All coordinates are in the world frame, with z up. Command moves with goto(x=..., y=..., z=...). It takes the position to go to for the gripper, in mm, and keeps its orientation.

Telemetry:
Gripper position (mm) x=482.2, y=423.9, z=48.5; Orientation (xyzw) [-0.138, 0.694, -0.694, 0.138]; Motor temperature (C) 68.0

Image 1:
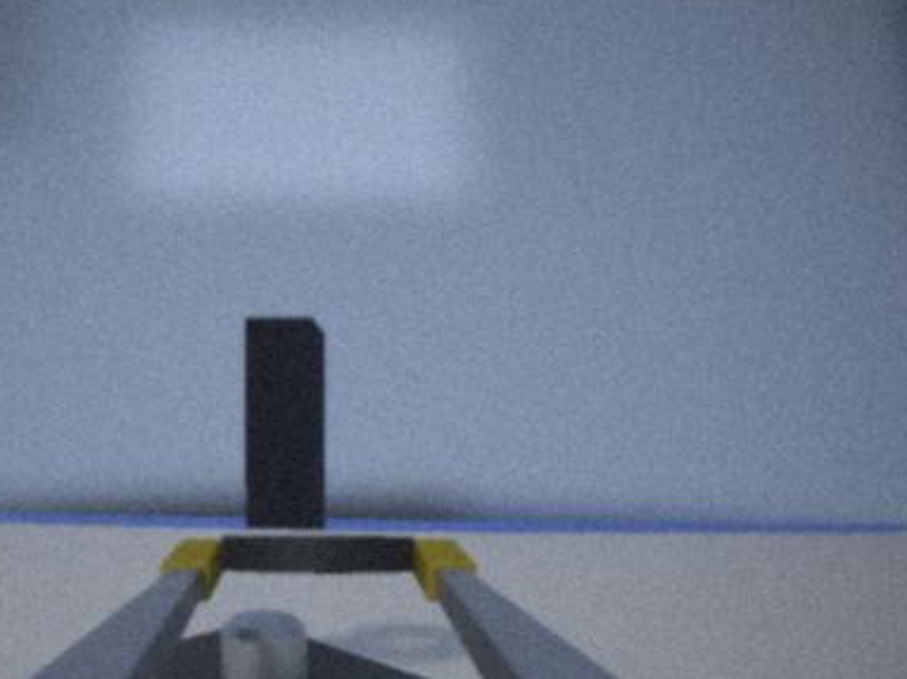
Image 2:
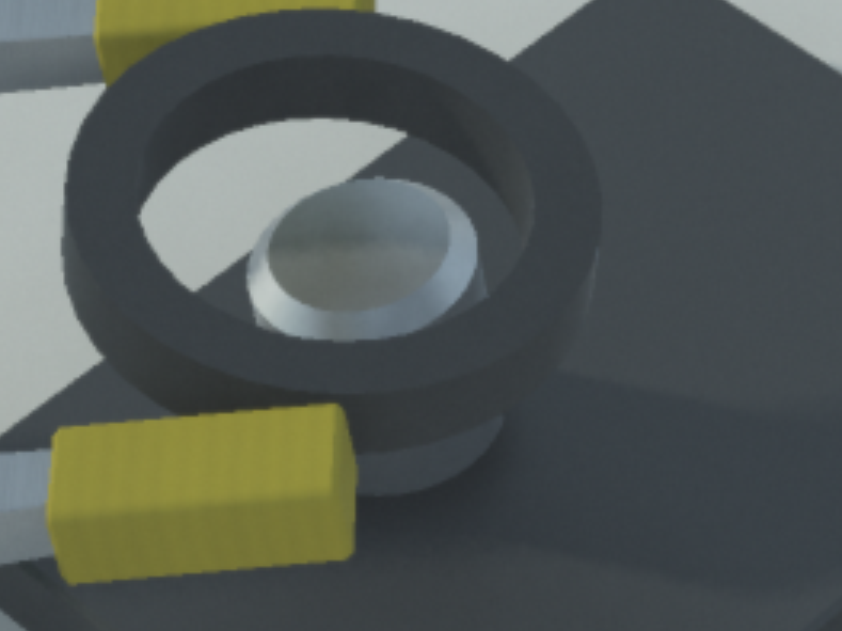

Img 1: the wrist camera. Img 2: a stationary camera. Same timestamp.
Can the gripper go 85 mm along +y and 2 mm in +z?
goto(x=482.2, y=508.9, z=50.5)
